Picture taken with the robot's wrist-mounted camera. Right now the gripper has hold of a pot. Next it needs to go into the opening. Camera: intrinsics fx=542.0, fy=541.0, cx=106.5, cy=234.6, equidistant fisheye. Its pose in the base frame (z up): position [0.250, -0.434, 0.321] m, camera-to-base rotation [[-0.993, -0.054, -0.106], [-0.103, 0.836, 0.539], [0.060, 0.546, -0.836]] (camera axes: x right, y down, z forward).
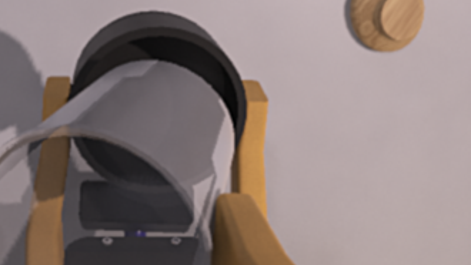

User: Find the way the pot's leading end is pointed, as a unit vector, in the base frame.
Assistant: [-0.37, -0.05, -0.93]

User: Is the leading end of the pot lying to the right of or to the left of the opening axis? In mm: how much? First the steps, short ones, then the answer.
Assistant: Leading end at [154, 137], opening at [158, 114]
Gap along the axis ≈ 19.3 mm
Pushed straight in, it lands at [150, 114]
Its miss has a component of 8.4 px left
Scale that way ≈ 2.97 px/mm
Offset = 8.4 / 2.97 = 2.8 mm
So: 2.8 mm left

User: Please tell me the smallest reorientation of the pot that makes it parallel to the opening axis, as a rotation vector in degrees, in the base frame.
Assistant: [2, -19, 0]

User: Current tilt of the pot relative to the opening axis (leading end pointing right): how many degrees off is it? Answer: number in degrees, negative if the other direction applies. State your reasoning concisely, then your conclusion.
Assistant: Leading end at [154, 137]
50 mm back along its center line: [100, 220]
If it were straight, that would be at [171, 227]
The difference has a component of 69.0 px left
At about 4.42 px/mm, that's 69.0 / 4.42 = 15.6 mm
Its tail end leans asin(15.6 / 50) = 18° that way, so its leading end points right
So: 18

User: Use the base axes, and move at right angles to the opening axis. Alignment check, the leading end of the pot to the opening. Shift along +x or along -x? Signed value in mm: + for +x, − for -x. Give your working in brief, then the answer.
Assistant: Move right ≈ 2.8 mm, along [-0.94, -0.34, 0.06]
Move to the far side ≈ 0.6 mm, along [-0.34, 0.94, 0.00]
x: 2.8 × -0.94 + 0.6 × -0.34 = -2.8 mm
So: -2.8

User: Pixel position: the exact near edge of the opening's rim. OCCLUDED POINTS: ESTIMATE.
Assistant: [141, 37]

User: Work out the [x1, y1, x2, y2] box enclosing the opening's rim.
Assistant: [77, 36, 238, 185]

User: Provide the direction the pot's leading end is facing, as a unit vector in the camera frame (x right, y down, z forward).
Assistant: [0.32, -0.53, 0.79]
